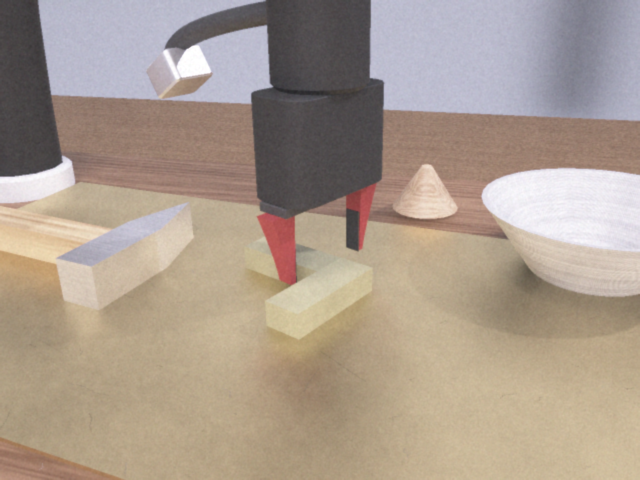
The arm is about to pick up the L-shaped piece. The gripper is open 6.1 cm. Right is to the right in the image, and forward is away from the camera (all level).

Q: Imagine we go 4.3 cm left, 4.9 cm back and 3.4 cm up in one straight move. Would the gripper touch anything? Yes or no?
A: No
